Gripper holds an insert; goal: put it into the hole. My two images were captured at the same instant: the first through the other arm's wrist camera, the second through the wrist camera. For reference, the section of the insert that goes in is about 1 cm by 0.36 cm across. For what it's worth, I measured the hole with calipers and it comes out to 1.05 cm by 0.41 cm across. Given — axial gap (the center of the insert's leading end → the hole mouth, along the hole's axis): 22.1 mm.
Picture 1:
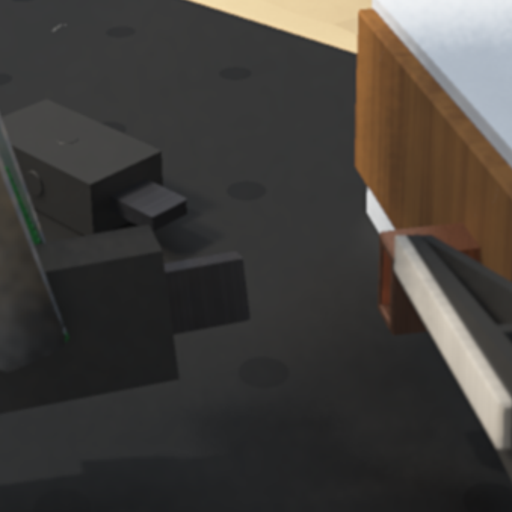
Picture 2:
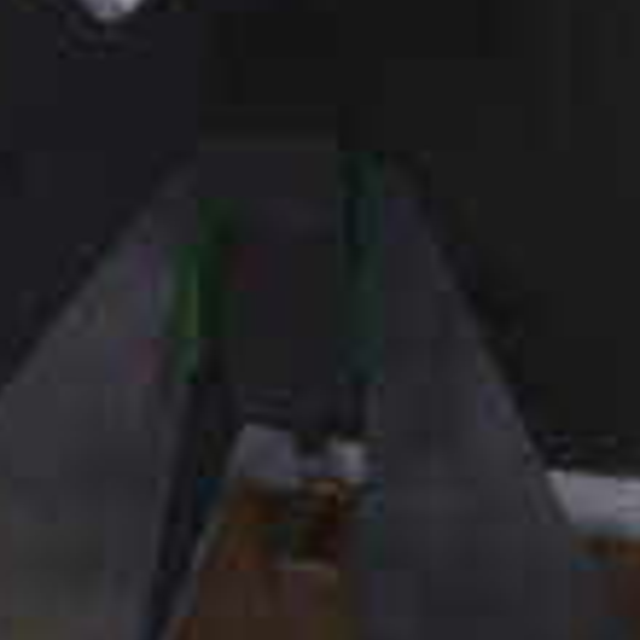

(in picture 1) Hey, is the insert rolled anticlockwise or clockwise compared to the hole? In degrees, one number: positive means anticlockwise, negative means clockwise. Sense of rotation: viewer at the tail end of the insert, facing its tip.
+12
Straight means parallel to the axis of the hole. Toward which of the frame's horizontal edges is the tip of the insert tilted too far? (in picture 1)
Toward the top edge
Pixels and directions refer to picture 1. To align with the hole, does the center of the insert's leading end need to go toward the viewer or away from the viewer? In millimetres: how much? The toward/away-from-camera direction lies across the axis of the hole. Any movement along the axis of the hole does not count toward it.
Away, 1 mm
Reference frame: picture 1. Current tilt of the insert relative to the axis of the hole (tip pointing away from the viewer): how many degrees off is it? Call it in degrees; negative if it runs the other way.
0
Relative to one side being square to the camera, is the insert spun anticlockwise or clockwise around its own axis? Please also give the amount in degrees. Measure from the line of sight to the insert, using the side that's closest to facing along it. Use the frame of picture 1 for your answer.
Clockwise, 22°
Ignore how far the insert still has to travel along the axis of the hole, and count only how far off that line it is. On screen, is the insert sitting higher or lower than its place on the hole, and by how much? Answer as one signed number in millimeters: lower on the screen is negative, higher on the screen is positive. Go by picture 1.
+2 mm
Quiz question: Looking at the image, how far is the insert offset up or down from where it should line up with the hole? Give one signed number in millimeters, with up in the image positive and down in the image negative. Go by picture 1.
+2 mm
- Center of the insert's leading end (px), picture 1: (244, 285)
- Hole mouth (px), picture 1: (385, 283)
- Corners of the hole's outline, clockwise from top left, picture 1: (381, 247), (390, 261), (388, 319), (380, 304)
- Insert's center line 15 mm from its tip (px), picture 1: (148, 302)
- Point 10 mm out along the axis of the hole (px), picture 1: (322, 290)
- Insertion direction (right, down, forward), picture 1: [0.99, -0.09, 0.11]
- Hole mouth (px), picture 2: (321, 521)
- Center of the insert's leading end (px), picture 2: (314, 426)
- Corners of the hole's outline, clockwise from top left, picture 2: (315, 485), (349, 491), (328, 558), (293, 551)
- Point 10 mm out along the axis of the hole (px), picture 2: (317, 474)
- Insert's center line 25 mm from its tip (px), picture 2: (296, 269)
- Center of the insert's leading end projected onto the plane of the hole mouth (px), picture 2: (323, 535)
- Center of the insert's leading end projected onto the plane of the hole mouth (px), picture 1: (383, 269)
